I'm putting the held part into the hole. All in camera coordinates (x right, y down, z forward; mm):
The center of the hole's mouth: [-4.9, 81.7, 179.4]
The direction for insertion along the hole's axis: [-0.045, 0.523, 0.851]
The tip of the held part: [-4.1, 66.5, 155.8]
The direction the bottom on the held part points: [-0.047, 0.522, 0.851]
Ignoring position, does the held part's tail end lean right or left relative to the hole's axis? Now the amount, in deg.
right, 0.1°
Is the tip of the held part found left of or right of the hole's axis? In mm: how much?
left, 0.4 mm
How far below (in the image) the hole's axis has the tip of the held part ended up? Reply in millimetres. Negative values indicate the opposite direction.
-0.6
